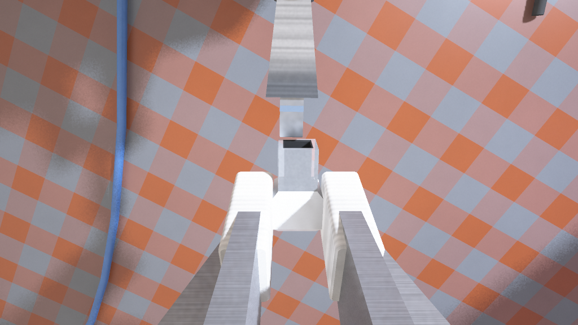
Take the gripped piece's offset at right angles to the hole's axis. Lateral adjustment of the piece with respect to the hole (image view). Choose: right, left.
Right
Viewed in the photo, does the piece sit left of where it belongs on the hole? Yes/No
Yes
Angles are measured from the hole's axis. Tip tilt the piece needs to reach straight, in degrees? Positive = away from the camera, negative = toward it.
+5°
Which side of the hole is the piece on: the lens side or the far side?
the far side
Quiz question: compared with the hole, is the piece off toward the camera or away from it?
Away from it
